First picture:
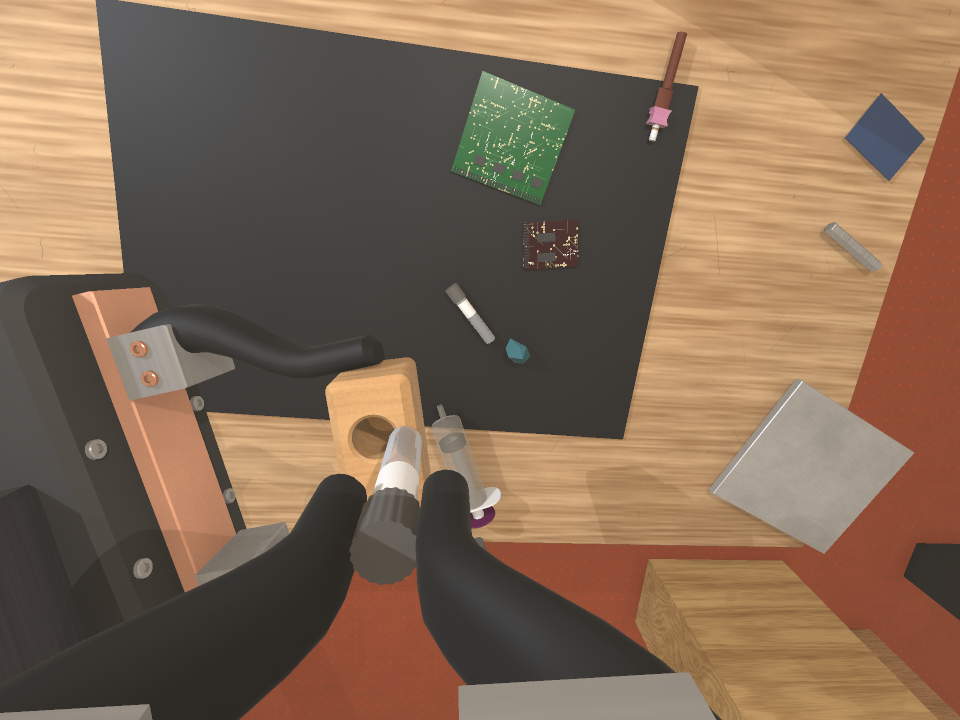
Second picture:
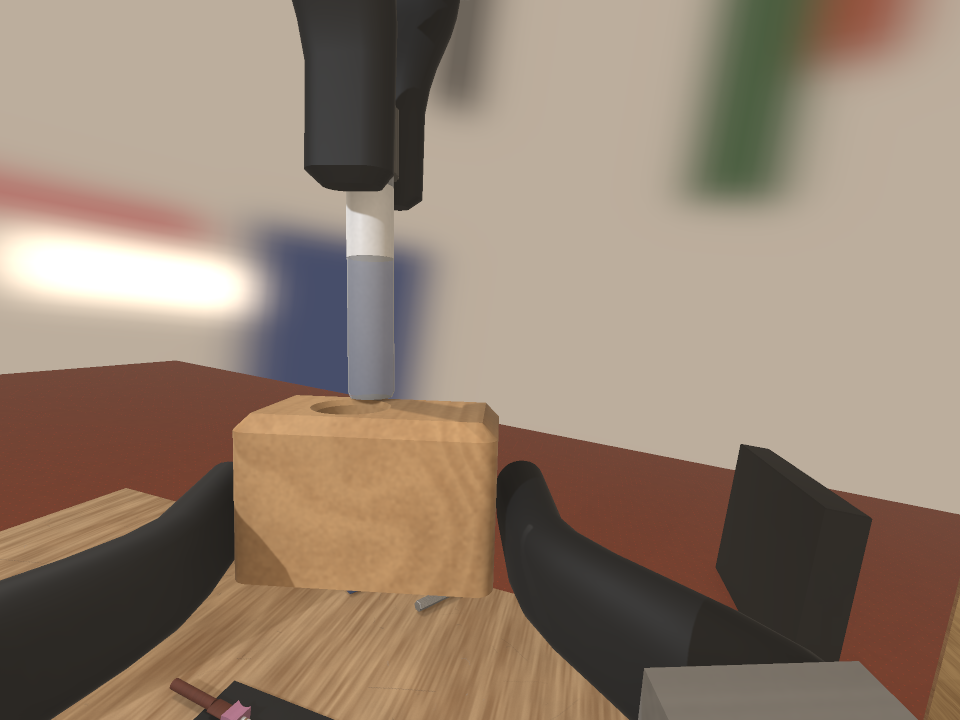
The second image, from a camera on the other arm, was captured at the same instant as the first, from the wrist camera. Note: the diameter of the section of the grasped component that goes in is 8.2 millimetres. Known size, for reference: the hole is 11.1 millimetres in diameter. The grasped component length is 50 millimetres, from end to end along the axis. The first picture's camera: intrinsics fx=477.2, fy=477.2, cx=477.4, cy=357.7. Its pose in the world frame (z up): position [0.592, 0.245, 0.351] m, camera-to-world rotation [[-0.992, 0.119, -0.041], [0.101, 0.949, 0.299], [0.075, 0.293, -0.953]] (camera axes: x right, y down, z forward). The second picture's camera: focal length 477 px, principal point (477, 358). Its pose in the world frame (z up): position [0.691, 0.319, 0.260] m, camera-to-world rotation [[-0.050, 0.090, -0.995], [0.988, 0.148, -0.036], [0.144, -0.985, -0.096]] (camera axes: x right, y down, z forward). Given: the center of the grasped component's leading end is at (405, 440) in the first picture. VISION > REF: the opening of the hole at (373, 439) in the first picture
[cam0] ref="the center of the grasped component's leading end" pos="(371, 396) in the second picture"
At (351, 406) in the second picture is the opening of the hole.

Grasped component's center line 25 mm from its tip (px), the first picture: (398, 481)
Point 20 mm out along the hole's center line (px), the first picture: (359, 473)
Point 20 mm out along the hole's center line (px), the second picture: (352, 283)
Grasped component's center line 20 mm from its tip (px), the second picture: (370, 285)
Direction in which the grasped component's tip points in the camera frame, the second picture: [-0.01, 1.00, 0.06]
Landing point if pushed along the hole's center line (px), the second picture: (371, 398)
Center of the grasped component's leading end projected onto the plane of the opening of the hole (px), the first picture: (405, 440)
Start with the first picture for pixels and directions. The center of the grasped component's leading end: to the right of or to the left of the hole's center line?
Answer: Right
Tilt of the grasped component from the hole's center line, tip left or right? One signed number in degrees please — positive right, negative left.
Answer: -1
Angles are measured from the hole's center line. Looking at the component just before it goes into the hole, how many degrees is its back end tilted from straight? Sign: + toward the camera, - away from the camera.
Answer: +2°
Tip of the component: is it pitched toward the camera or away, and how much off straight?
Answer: Away, 2°
